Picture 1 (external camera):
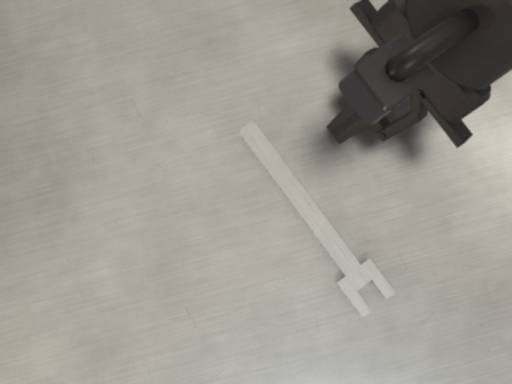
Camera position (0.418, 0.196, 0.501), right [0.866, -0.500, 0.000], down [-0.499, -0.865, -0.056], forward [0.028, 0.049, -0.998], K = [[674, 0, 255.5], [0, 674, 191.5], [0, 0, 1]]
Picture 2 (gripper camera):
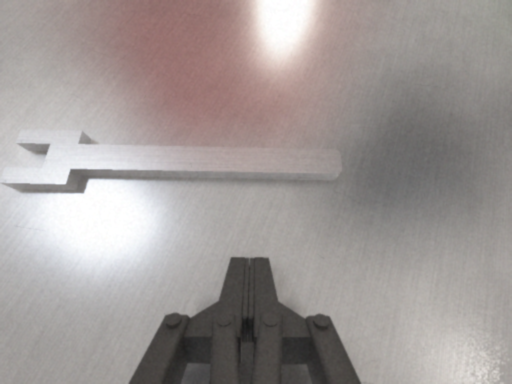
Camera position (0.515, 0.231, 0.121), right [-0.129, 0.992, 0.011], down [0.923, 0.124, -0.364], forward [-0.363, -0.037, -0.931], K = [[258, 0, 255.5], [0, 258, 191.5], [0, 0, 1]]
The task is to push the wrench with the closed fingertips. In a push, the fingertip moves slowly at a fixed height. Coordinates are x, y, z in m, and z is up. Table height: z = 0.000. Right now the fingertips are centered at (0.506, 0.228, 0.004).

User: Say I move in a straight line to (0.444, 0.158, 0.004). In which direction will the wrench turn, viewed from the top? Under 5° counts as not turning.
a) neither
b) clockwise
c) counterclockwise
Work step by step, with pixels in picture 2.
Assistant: The push goes from (249, 268) to (136, 131).
In picture 2, it goes mostly up.
The center of mass is at (163, 161).
The push's line passes through the center of mass.
Pushing up, through the center of mass, slides it with almost no turn.
Answer: a

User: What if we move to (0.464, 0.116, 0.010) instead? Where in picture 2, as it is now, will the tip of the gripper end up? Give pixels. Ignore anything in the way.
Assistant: (33, 149)
